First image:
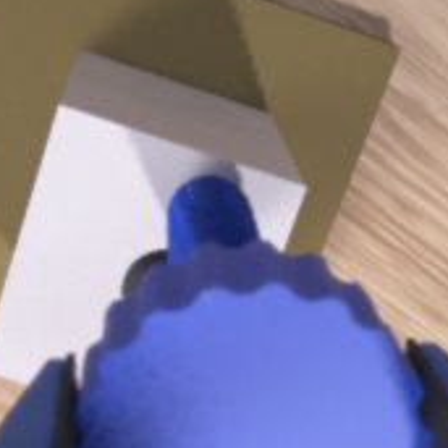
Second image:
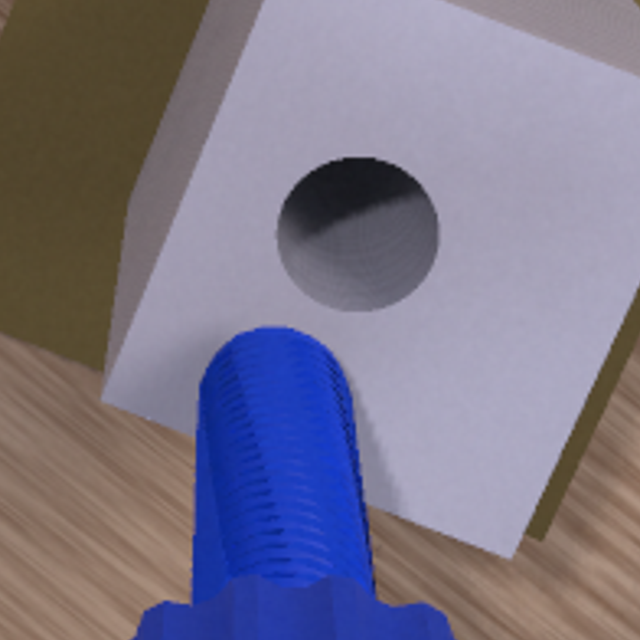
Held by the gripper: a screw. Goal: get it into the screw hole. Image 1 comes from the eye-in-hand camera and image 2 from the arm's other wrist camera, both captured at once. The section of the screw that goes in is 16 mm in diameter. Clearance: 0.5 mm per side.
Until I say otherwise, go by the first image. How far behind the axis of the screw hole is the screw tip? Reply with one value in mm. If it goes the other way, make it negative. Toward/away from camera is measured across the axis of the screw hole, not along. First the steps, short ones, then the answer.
The first image: tip at (209, 215), screw hole at (165, 291)
The second image: tip at (274, 395), screw hole at (357, 235)
Let g be the gap along the axis, d the offset away from the first image's camera, and s the offset to the right in the first image
s ≈ 9.5 mm
In the first image it looks -13.4 mm out along the axis: 0.33 g + 0.94 d - 0.06 s = -13.4
In the second image it looks 14.9 mm out along the axis: 0.31 g - 0.94 d - 0.12 s = 14.9
Solving: g = 5.0 mm, d = -15.4 mm
Answer: -15.4
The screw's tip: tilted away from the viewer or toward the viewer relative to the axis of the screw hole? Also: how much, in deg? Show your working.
If it were straight, the screw would be seen about 16° from end-on
It's seen about 16° from end-on
Its rear end leans 16 - 16 = 0°
Answer: 0°
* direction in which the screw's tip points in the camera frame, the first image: [-0.05, -0.36, 0.93]
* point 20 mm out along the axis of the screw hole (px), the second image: (369, 299)
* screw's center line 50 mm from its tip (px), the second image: (285, 623)
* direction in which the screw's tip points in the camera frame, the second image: [0.07, -0.22, 0.97]
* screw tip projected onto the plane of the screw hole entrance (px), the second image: (273, 377)
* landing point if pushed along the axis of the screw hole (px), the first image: (207, 208)
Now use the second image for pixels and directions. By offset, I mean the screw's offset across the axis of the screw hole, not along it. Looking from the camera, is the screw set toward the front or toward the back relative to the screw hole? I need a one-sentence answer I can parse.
It is set toward the back.
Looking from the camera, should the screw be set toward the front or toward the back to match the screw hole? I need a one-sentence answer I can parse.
It should be set toward the front.
